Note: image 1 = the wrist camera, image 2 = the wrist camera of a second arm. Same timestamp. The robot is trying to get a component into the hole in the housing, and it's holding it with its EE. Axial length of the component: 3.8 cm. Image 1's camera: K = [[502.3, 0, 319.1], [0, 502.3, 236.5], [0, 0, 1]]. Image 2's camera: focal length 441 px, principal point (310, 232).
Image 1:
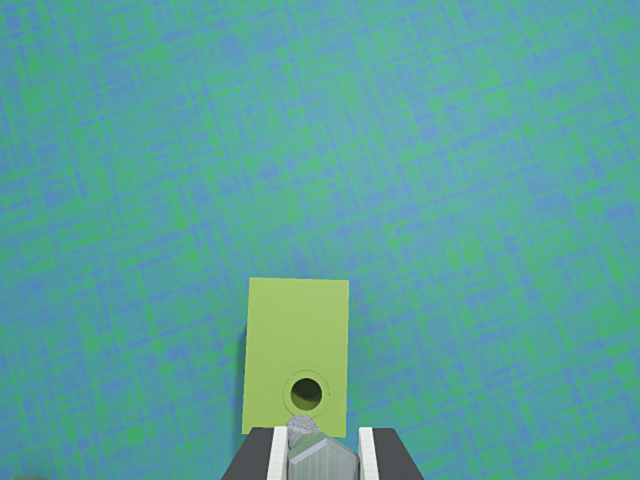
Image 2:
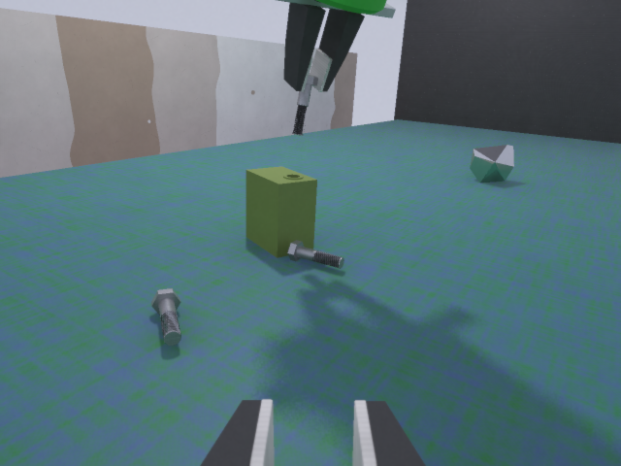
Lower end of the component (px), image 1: (300, 430)
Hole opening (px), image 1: (306, 394)
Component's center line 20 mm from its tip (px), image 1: (311, 454)
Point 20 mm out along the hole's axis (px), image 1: (303, 406)
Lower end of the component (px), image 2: (297, 134)
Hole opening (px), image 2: (293, 176)
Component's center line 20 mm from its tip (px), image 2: (302, 103)
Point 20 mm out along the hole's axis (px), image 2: (294, 147)
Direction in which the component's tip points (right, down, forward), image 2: [-0.18, 0.95, 0.26]
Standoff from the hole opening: 29 mm
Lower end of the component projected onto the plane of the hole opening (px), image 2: (296, 177)
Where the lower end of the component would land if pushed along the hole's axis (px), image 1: (304, 408)
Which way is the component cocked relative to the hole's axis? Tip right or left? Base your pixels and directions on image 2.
Left
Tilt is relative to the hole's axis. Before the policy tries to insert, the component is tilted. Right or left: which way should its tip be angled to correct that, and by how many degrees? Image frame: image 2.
Right, 8 degrees
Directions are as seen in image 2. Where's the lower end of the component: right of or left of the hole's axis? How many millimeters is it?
2 mm right
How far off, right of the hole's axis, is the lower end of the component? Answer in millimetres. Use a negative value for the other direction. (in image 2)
2
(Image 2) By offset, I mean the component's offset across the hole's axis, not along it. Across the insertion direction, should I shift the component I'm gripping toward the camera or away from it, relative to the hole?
I should shift it away from the camera.
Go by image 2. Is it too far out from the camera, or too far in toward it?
Too far in toward the camera, 4 mm.
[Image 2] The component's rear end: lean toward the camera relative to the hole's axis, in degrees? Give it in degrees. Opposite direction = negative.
-5
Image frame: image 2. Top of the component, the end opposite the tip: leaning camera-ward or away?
Away
